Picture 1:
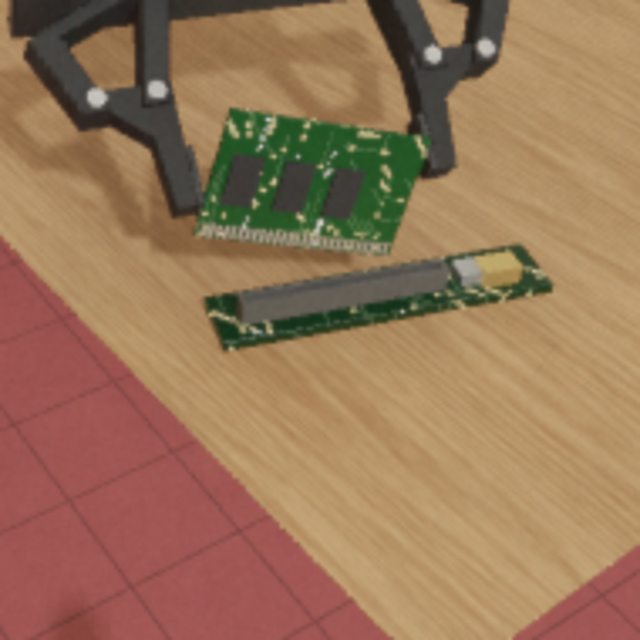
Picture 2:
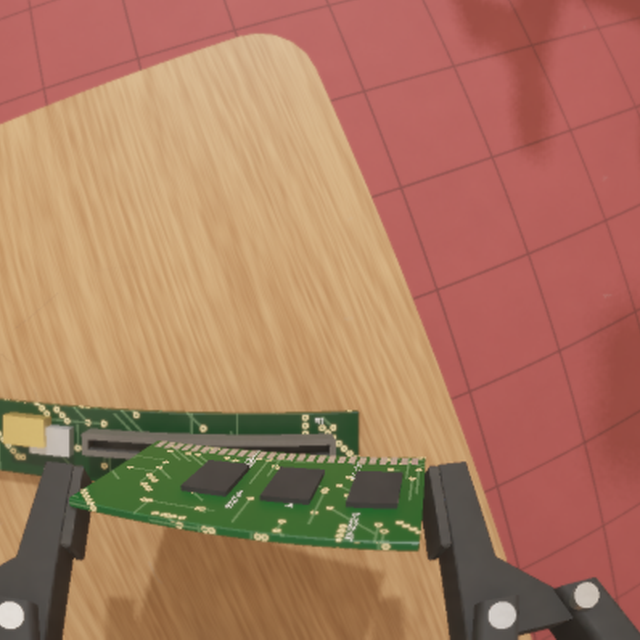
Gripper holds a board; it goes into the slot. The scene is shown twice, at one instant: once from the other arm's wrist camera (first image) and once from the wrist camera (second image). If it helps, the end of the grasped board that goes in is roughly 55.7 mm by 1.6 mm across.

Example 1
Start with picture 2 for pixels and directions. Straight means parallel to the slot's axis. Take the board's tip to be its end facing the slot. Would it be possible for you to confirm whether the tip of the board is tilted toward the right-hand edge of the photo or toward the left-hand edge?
It is tilted toward the right-hand edge.
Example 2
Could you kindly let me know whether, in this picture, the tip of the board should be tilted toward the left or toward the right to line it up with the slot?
The tip should be tilted toward the left.
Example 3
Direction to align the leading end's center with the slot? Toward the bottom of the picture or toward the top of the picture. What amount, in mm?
Down, 3.0 mm
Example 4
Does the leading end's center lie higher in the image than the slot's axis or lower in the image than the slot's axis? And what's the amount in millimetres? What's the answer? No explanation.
Higher, 3.0 mm
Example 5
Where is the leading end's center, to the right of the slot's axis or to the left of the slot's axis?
Right
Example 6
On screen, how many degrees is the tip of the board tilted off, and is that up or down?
7.8°, up
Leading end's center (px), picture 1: (293,245)
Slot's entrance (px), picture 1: (345,281)
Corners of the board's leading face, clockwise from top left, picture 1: (195,233), (383,253), (385,256), (197,236)
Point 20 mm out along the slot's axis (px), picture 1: (351,222)
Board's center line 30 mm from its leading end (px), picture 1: (328,140)
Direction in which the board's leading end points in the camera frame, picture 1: [-0.26, 0.87, 0.41]
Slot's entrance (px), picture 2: (206,451)
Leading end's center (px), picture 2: (284,456)
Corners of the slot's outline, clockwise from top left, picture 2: (87,439), (330,444), (329,455), (87,449)
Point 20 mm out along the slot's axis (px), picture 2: (198,472)
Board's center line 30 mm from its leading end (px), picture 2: (236,520)
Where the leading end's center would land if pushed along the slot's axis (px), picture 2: (281,439)
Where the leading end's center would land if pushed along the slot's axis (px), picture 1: (288,298)
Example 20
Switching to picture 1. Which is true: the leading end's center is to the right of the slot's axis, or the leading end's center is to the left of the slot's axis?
Left
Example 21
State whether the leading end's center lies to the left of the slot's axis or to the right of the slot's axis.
Left
